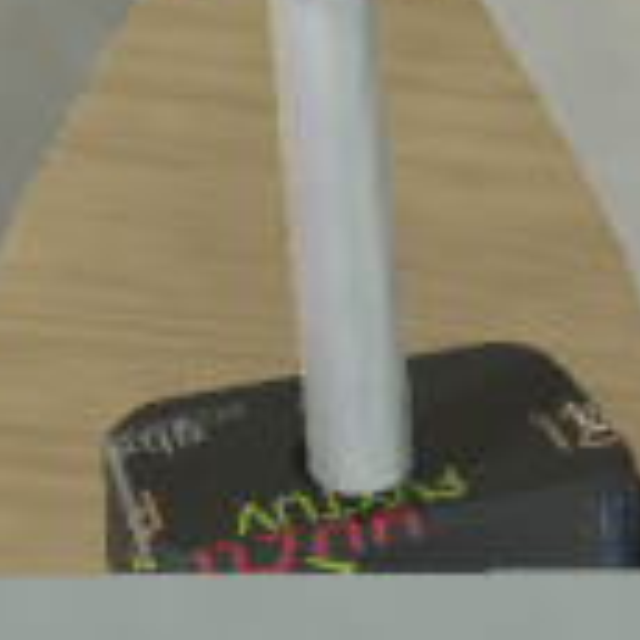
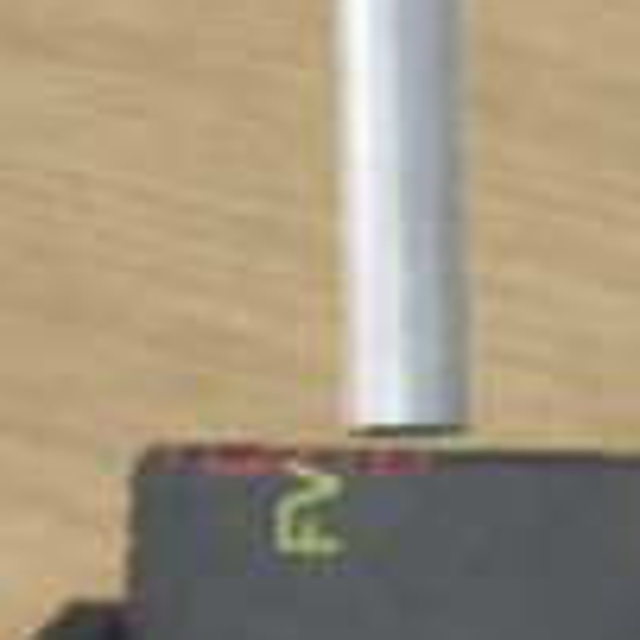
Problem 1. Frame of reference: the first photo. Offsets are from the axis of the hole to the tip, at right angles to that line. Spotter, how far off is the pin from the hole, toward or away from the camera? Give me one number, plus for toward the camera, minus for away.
+4 mm
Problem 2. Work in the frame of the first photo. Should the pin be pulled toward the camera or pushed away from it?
pushed
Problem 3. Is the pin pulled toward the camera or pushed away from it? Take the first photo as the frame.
pulled
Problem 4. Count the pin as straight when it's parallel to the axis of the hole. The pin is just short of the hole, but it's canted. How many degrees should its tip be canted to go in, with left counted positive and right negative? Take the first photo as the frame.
+4°
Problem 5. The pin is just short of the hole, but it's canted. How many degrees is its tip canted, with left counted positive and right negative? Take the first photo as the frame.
-4°
